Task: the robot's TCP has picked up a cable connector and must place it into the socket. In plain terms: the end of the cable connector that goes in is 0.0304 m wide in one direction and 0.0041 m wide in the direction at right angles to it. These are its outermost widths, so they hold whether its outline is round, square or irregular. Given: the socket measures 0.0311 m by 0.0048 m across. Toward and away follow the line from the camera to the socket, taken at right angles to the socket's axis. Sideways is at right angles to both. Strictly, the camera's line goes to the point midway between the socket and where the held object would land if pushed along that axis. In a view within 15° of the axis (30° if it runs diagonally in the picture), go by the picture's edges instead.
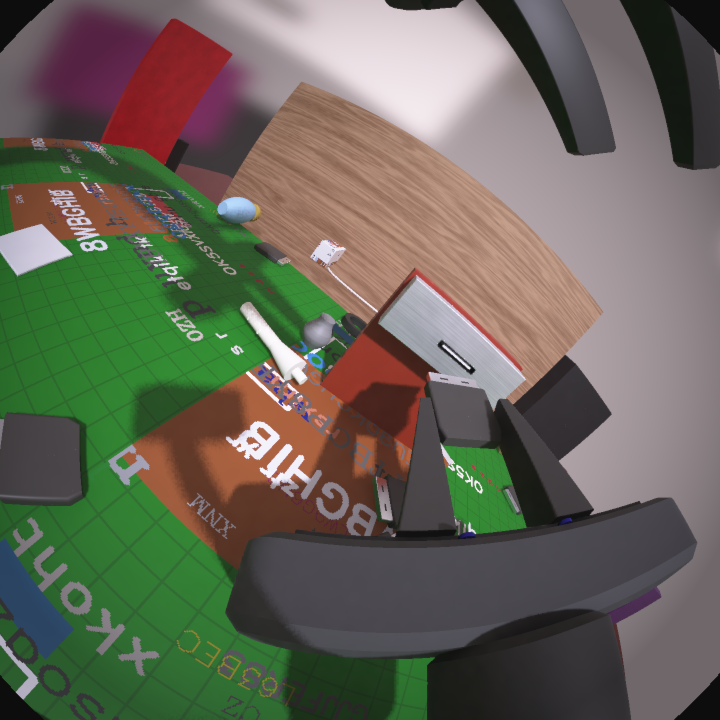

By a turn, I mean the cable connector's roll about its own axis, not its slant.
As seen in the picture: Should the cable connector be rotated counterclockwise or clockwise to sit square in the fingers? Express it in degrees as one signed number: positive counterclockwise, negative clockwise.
13.4
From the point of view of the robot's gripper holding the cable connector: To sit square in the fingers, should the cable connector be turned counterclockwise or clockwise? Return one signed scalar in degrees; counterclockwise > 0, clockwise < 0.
13.4
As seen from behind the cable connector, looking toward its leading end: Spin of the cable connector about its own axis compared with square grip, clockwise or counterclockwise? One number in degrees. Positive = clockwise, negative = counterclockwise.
13.4
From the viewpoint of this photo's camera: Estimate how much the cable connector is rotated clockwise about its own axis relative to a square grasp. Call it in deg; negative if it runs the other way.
13.4
